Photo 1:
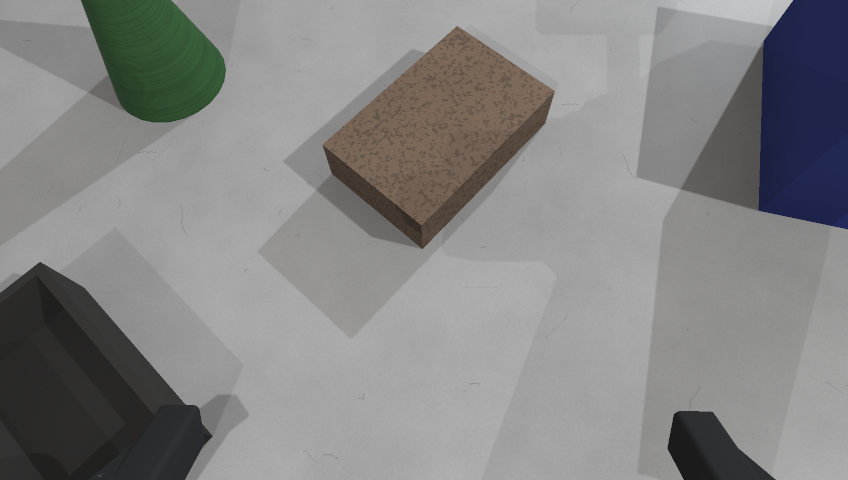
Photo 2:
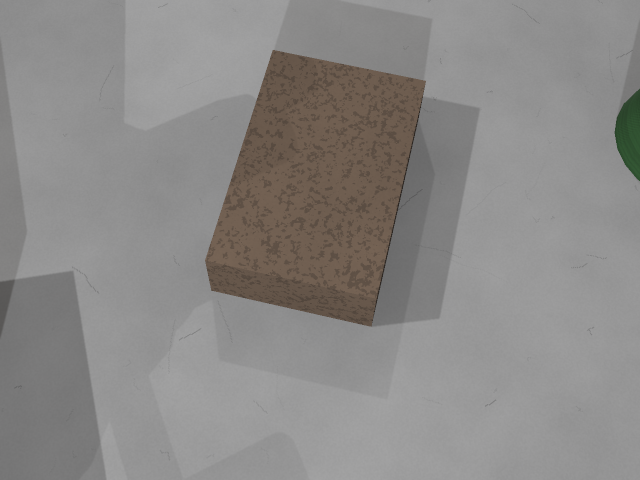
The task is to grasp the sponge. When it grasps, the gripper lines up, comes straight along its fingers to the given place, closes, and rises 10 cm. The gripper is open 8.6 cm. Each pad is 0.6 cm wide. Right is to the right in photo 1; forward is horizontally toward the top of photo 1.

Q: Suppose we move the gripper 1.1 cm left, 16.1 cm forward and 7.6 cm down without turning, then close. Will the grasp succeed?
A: No.

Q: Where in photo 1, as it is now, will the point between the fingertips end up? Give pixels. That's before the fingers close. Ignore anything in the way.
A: (404, 43)

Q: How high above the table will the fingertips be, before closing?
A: 5.7 cm

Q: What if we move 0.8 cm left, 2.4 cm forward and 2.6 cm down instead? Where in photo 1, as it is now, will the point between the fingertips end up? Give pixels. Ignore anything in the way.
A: (402, 335)

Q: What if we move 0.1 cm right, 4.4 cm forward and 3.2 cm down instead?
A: (438, 264)

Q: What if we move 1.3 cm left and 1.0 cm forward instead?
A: (367, 371)

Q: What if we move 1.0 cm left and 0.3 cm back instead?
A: (377, 446)

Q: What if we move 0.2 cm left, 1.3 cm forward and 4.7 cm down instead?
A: (424, 395)

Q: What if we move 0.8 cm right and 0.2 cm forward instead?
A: (477, 417)

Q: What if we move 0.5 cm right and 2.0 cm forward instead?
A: (457, 321)
